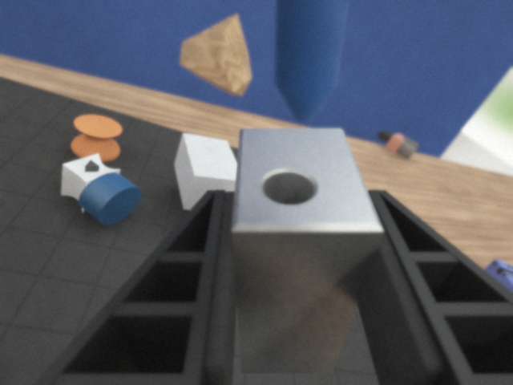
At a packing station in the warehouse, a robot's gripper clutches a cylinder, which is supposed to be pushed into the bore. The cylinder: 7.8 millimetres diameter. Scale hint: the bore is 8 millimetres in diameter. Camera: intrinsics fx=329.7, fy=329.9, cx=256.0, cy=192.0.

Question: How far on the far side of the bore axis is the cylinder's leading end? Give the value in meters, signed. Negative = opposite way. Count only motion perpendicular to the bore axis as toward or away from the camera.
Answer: +0.0011

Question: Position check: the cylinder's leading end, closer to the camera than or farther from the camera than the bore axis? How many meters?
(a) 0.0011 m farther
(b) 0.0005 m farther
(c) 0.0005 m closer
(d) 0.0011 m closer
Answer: a

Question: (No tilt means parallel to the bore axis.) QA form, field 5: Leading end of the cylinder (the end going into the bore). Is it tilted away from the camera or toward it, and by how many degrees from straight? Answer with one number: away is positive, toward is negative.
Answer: -2°

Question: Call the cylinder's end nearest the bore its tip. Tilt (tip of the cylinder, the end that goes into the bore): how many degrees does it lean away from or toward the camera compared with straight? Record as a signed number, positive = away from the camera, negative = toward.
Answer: -2°

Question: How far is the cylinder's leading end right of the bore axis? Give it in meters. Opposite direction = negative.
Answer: +0.0011

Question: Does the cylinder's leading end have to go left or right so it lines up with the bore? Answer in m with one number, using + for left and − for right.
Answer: +0.0011

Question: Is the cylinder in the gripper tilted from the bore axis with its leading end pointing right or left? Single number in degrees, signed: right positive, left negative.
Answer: +1

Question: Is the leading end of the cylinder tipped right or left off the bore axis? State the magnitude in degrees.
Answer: Right, 1 degree
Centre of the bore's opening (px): (288, 185)
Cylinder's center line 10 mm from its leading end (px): (309, 37)
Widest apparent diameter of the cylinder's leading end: 18 px
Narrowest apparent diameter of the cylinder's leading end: 8 px
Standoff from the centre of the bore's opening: 0.0110 m
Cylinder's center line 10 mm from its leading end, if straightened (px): (310, 37)
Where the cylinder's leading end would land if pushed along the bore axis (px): (296, 181)
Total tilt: 2 degrees
